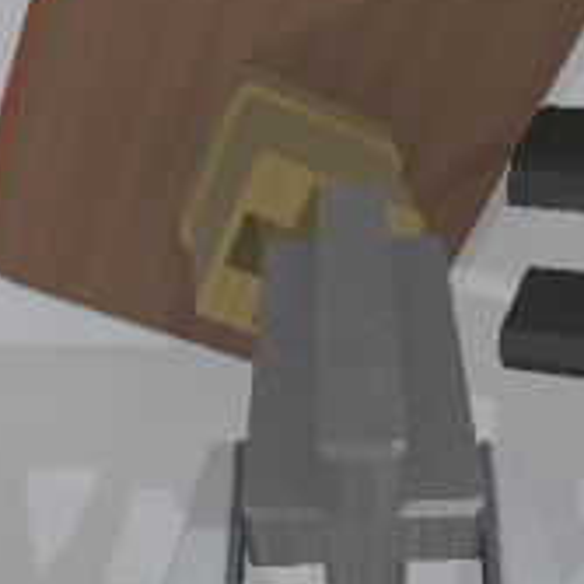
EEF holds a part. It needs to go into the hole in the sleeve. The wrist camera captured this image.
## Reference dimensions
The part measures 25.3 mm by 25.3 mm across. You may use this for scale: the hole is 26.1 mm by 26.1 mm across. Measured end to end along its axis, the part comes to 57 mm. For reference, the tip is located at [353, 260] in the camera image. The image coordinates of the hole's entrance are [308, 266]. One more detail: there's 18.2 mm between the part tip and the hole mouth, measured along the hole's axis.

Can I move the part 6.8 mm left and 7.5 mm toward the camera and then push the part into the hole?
Not yet. That move goes the wrong way. Tilt the part's rear end 9° right and 3° toward the camera, pivoting on its tip. Turn it 28° clockwise, as seen from its rear end. Shift the part 6.8 mm left and 7.5 mm away from the camera. Then slide it straight in.
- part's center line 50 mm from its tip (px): [363, 493]
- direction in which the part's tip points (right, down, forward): [-0.03, -0.69, 0.72]
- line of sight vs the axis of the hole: 26°
